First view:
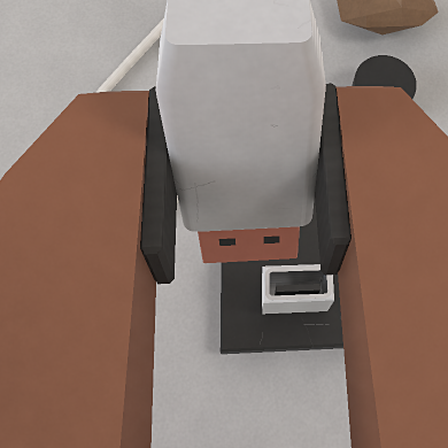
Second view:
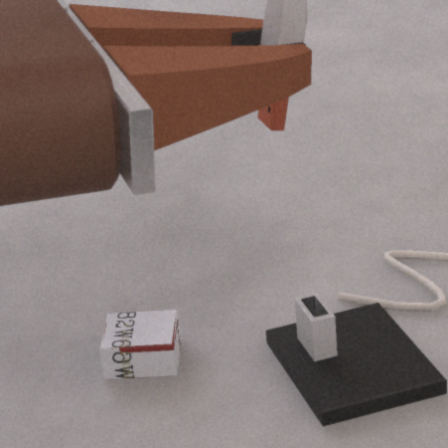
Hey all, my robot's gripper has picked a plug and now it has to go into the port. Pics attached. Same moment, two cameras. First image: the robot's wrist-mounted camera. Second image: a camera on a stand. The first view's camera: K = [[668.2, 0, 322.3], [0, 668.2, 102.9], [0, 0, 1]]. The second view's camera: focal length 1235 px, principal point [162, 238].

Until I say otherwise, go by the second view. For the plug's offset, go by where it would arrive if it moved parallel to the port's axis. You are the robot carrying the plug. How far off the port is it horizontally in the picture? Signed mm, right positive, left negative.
-9.6 mm
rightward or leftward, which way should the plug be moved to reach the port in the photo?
rightward
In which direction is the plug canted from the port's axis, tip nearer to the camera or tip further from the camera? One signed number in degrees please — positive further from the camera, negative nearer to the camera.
-5
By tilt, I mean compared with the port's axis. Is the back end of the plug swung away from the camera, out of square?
Yes
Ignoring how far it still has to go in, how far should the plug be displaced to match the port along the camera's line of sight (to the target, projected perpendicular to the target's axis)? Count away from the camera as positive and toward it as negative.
-7.5 mm
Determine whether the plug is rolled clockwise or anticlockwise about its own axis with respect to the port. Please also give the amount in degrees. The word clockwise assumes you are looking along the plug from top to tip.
1° anticlockwise
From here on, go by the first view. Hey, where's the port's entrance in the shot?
[298, 282]
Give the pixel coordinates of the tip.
[250, 245]
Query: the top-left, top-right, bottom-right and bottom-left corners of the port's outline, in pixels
[269, 272], [326, 269], [327, 293], [269, 296]
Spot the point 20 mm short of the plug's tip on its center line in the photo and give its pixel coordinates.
[246, 159]
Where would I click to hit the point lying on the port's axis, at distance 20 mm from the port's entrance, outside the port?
[304, 262]
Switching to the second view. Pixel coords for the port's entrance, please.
[314, 306]
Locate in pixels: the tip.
[270, 124]
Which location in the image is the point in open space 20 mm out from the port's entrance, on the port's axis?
[310, 252]
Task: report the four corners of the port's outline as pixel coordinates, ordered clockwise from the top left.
[300, 299], [314, 295], [329, 314], [314, 317]
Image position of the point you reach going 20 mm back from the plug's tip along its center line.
[279, 61]
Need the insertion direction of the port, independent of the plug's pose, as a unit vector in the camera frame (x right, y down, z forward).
[0.11, 0.88, 0.46]
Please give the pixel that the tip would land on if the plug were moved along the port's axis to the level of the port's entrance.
[284, 296]
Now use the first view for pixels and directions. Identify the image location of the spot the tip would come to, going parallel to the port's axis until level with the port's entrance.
[251, 316]
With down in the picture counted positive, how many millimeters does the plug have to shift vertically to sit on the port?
-7.2 mm
